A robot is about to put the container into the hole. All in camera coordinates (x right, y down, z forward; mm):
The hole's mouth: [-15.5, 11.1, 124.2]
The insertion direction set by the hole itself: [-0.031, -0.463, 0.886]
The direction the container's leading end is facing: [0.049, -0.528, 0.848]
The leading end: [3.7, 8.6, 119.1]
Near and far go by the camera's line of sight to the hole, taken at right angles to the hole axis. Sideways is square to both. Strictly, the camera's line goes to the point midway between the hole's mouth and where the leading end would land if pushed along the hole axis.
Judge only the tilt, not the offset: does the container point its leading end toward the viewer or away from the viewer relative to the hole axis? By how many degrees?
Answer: toward, 5°

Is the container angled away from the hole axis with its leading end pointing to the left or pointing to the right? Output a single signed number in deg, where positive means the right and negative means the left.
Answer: 4

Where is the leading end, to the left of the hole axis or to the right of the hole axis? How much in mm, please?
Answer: right, 18.9 mm

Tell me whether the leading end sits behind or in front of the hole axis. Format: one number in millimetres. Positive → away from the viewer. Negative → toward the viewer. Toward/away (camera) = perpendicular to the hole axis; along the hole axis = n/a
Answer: -5.4
